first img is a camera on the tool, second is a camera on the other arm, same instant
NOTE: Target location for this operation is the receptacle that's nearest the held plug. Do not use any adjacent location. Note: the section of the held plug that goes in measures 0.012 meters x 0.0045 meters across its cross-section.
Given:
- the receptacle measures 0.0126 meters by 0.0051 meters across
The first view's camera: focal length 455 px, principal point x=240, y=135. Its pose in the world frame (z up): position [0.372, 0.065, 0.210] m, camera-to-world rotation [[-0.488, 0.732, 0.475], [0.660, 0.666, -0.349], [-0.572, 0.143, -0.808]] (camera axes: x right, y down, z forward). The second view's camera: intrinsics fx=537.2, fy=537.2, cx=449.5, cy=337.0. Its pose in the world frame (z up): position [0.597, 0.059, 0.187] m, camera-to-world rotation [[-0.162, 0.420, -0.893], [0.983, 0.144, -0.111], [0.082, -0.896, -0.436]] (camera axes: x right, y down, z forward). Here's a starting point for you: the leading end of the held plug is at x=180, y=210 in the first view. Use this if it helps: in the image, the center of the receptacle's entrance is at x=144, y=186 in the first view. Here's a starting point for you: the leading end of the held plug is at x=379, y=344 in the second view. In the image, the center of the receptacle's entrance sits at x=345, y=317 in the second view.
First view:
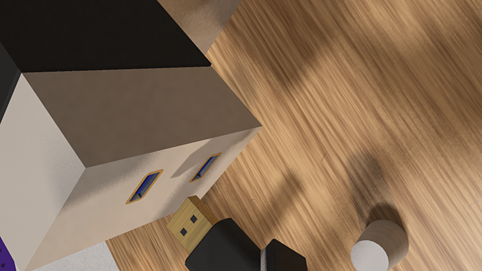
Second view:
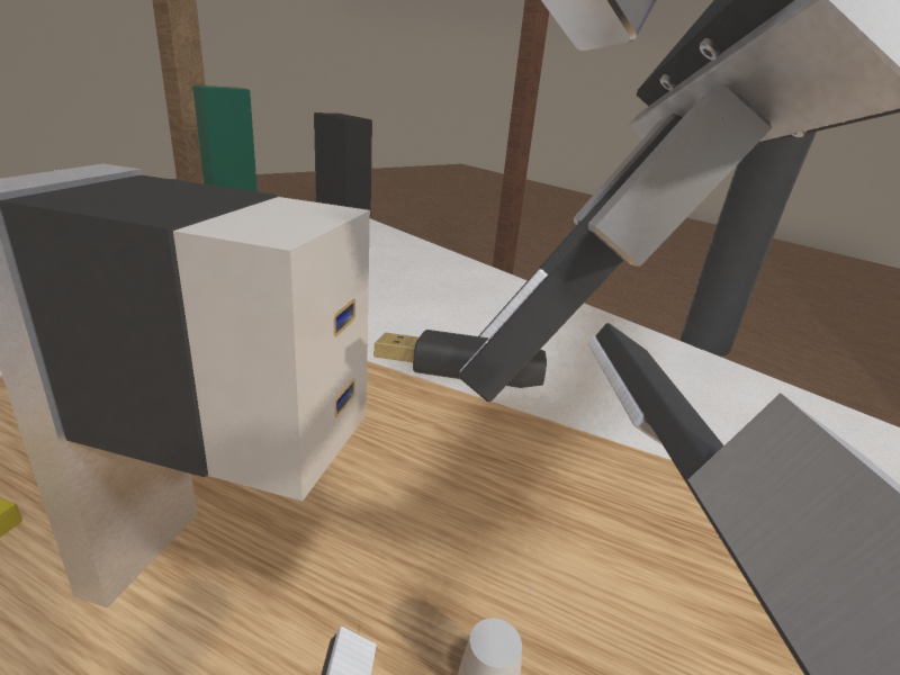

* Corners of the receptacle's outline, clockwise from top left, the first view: x=147, y=175, x=160, y=171, x=141, y=197, x=128, y=202
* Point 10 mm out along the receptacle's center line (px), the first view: x=163, y=214
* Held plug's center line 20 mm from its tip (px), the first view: x=225, y=261
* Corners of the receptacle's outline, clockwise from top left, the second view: x=335, y=317, x=354, y=301, x=353, y=317, x=335, y=333
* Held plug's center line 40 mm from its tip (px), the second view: x=515, y=363
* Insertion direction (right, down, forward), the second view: [-0.96, -0.18, 0.20]
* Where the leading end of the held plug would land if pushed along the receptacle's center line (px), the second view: x=345, y=337
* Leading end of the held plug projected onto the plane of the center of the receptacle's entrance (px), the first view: x=160, y=181
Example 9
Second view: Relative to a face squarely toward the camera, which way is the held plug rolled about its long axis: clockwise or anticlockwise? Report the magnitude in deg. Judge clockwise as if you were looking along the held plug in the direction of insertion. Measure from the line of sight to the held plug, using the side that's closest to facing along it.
Anticlockwise, 17°
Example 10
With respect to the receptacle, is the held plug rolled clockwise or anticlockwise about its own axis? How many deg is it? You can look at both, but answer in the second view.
Clockwise, 11°
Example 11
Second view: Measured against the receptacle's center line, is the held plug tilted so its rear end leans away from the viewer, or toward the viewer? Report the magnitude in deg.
Away, 6°
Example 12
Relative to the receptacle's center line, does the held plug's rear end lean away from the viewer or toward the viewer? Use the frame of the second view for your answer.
Away
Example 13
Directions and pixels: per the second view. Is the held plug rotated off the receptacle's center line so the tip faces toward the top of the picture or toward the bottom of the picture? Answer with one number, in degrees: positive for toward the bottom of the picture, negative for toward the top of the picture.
3
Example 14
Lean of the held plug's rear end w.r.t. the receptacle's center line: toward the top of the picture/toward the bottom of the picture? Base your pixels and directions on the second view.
Up
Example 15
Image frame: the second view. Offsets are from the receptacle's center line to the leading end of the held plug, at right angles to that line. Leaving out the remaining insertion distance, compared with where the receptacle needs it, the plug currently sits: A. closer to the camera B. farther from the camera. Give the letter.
B
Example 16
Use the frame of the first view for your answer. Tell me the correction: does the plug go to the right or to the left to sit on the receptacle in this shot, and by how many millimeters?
To the left, 4.6 millimeters
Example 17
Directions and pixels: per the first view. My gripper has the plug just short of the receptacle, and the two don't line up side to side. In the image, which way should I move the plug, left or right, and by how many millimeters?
Left, 4.6 mm
